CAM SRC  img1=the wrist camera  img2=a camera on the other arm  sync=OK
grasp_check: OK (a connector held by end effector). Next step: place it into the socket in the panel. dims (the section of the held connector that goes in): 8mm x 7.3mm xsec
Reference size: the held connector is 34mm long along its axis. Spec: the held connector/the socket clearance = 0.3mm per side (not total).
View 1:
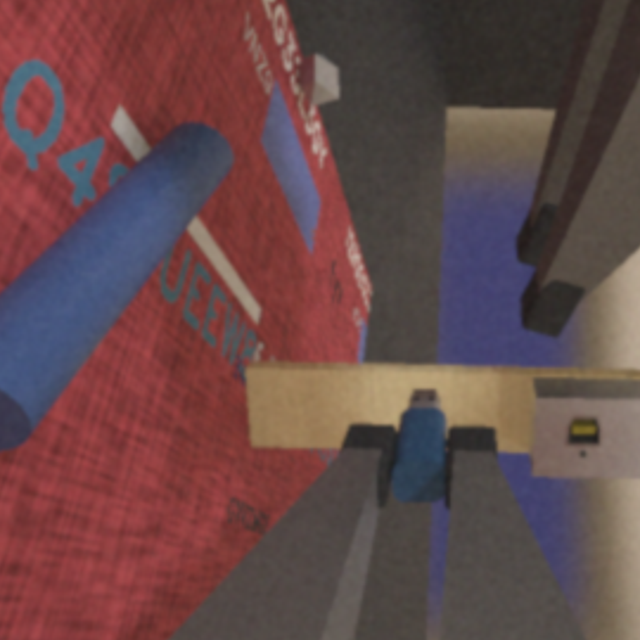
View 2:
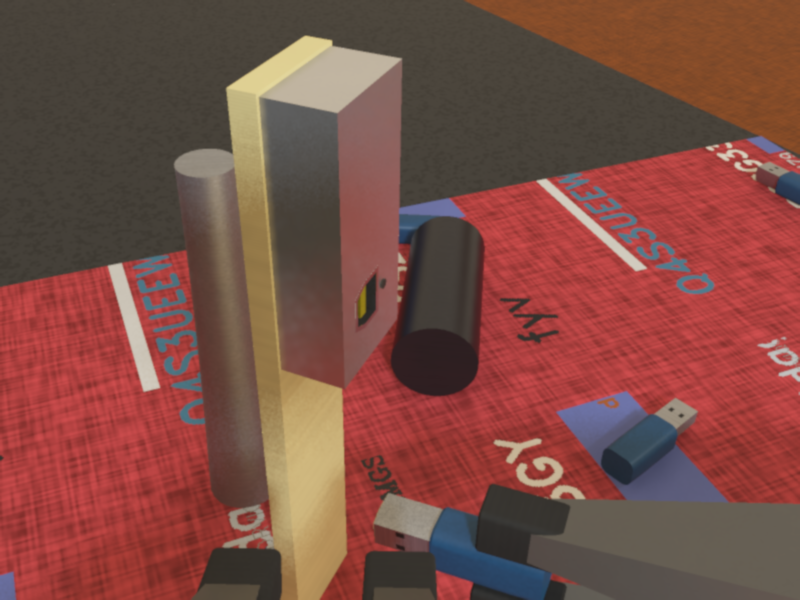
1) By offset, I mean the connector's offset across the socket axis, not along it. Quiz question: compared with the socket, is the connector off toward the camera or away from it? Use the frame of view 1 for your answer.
Toward it
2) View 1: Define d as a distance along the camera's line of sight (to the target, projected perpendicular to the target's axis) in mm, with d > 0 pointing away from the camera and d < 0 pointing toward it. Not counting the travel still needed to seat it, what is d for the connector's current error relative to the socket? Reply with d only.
-17.0
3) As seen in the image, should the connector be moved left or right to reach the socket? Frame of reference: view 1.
Right
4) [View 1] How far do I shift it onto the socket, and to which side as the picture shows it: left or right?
40.9 mm to the right
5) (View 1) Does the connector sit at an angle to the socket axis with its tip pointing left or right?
Left
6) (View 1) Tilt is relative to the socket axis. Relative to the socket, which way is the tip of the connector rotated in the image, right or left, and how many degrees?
Left, 3 degrees
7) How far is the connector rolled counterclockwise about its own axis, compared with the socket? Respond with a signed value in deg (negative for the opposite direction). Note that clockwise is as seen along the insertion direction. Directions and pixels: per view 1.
0
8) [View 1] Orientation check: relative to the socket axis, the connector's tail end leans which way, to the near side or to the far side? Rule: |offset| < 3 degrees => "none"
none
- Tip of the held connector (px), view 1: (424, 401)
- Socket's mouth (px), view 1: (584, 431)
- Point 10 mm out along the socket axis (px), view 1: (590, 451)
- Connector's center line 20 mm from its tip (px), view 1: (421, 444)
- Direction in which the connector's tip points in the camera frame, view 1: [-0.04, -0.25, 0.97]
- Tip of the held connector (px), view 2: (381, 519)
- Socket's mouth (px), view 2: (366, 302)
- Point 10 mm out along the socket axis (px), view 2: (417, 316)
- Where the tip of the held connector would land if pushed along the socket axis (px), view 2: (341, 505)
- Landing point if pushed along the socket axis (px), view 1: (427, 386)
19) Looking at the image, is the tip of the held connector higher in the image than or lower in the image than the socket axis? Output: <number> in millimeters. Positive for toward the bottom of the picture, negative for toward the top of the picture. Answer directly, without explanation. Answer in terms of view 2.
38.3
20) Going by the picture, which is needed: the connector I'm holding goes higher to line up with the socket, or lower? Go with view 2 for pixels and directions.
higher
